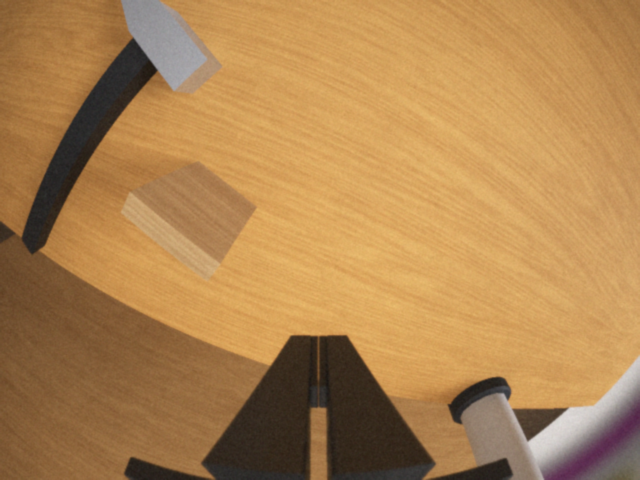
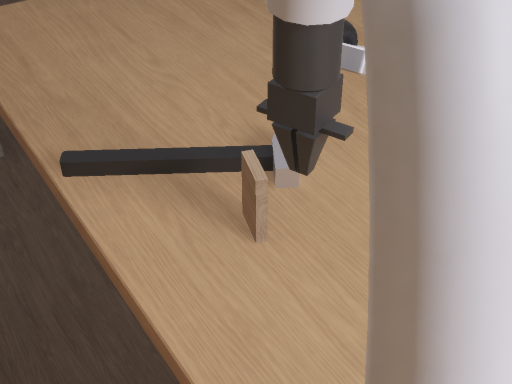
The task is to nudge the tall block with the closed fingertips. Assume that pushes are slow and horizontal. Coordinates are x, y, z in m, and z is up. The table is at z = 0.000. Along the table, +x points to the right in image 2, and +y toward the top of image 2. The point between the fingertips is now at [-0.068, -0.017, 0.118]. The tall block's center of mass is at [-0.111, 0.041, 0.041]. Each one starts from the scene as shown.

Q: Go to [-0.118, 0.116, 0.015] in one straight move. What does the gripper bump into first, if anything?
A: The tall block

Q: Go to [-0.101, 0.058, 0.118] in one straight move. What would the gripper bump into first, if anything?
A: Nothing

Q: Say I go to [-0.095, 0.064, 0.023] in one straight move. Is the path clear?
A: No.

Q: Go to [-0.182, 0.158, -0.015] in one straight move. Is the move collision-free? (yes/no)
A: no
